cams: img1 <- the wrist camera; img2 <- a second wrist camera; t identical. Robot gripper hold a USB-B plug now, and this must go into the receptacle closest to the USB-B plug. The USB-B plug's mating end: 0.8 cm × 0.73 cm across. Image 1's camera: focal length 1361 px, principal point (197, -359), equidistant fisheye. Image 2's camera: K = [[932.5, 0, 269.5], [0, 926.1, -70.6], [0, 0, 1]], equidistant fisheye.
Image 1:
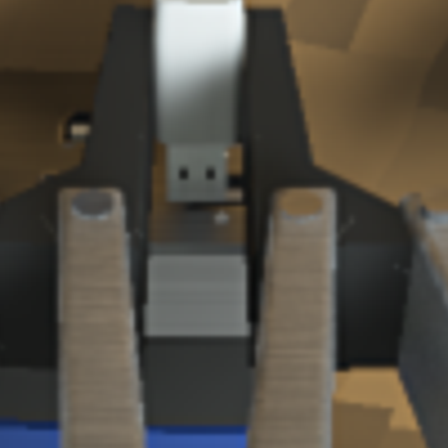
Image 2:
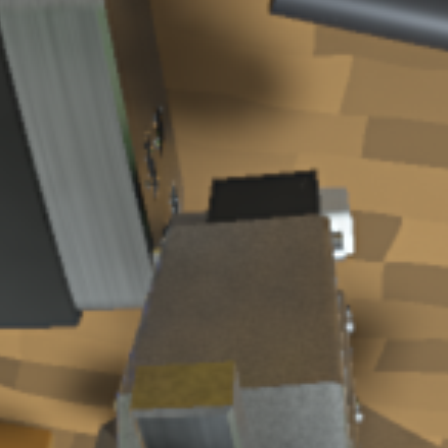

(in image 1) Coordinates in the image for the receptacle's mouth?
(221, 190)

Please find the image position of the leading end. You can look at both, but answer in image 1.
(197, 186)

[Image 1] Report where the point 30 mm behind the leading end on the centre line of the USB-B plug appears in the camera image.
(198, 17)

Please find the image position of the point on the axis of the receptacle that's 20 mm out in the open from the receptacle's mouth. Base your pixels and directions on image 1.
(223, 82)

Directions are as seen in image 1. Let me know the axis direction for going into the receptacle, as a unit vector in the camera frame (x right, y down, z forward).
[0.00, 0.95, 0.31]

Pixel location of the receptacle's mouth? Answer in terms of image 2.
(168, 245)

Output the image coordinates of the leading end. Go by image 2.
(172, 234)

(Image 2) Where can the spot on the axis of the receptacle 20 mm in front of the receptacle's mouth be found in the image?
(265, 238)

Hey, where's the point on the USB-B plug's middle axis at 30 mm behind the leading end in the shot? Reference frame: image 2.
(321, 222)

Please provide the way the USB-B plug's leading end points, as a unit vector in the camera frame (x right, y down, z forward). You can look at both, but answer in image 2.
[-0.99, 0.10, 0.04]

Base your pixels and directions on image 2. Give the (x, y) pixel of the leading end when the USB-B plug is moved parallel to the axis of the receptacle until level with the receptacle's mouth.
(164, 235)

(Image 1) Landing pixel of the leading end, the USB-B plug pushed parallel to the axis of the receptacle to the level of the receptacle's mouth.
(196, 195)

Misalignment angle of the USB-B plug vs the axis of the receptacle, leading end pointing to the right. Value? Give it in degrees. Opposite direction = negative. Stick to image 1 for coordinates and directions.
-0.1

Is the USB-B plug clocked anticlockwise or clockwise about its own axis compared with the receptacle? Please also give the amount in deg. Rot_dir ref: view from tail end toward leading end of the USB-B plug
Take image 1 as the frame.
Unclear from this view: somewhere between 15.0 deg clockwise and 15.0 deg anticlockwise. I'd look again from closer, or from another side.

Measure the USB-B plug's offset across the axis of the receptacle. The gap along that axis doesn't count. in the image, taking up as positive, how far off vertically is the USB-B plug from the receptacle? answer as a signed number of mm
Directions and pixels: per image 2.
+2.2 mm

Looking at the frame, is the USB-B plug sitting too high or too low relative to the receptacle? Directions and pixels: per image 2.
Too high

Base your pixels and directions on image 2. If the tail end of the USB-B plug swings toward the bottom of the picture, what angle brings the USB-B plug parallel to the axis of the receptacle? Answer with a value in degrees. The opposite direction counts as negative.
-0.1
